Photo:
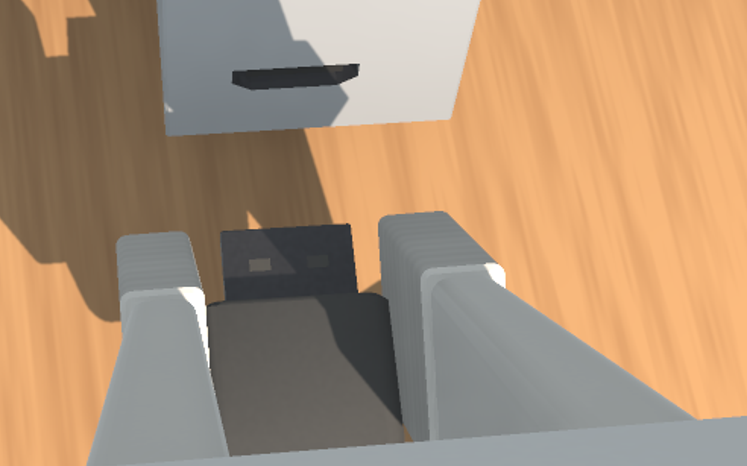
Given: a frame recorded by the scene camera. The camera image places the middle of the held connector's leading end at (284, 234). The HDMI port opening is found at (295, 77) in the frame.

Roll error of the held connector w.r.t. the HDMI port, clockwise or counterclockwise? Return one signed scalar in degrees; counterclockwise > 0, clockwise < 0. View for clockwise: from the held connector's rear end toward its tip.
0

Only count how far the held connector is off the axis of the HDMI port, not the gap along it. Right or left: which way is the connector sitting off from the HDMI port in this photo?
left

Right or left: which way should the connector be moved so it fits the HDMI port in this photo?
right

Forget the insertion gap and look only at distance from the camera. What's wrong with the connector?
Too close to the camera.

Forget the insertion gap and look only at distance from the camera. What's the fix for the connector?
Move it away from the camera.

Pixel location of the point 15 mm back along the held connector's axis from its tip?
(297, 366)

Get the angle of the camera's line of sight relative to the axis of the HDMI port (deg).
63

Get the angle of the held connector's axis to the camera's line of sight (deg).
67

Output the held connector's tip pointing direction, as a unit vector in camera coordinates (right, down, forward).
[-0.06, -0.89, 0.46]

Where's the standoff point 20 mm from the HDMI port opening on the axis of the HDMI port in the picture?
(311, 237)

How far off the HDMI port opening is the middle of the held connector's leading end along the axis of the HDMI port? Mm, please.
22 mm

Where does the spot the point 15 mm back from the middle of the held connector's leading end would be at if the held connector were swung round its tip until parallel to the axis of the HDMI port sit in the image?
(297, 366)

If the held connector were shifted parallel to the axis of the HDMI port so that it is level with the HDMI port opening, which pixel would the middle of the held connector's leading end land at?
(267, 57)

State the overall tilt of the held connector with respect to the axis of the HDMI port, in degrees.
0
